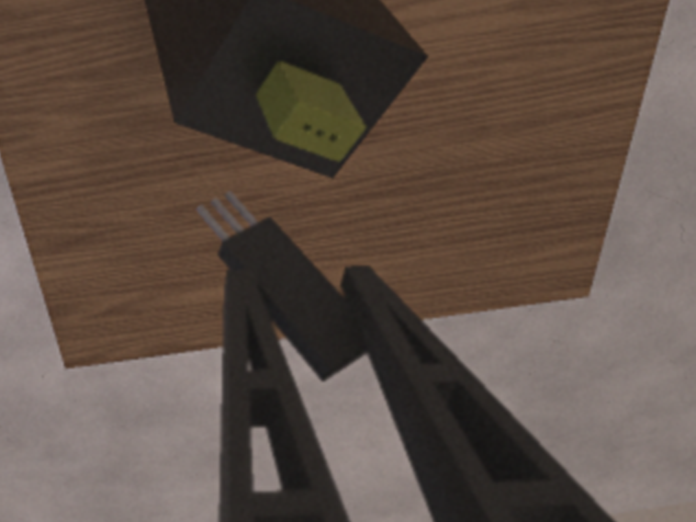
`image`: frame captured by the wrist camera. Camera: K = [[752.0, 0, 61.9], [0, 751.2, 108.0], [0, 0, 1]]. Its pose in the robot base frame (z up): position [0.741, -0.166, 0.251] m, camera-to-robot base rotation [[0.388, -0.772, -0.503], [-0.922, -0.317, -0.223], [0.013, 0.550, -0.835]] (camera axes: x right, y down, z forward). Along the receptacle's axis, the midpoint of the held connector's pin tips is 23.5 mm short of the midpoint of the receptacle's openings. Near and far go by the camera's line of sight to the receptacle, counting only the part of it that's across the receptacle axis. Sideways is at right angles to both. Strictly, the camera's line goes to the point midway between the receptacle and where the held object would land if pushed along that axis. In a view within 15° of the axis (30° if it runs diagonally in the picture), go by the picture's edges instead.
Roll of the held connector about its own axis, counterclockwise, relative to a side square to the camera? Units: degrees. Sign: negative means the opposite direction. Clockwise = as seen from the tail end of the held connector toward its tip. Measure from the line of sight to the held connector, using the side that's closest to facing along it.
-33.1
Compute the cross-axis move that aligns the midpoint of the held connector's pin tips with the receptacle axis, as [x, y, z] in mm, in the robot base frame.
[9.8, -26.1, 0.0]
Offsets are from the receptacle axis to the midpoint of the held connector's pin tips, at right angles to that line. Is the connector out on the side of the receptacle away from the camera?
No
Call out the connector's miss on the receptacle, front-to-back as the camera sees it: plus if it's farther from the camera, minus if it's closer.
-12.8 mm
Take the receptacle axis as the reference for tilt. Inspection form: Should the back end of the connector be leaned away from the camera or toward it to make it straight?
The back end should be leaned 26.6° toward the camera.
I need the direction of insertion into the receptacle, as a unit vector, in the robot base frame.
[0.00, 0.00, -1.00]
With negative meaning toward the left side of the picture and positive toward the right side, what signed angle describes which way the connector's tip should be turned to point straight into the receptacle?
+20.7°
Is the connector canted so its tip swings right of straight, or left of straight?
Left
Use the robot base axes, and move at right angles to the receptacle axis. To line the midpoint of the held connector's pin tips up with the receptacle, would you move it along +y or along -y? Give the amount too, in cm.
-y, 2.61 cm
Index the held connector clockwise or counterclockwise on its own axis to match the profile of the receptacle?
Clockwise
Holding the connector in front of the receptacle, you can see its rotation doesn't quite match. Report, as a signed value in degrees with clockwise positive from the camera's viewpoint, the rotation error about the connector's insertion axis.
-22.9 degrees
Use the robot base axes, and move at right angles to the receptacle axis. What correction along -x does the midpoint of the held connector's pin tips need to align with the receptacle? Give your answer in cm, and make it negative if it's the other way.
-0.98
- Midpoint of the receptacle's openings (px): (320,133)
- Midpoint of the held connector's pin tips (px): (213,200)
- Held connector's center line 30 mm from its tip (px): (323,327)
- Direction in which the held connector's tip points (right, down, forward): [-0.51, -0.65, 0.57]
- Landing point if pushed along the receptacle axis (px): (194,130)
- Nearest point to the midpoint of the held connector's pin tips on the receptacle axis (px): (356,203)
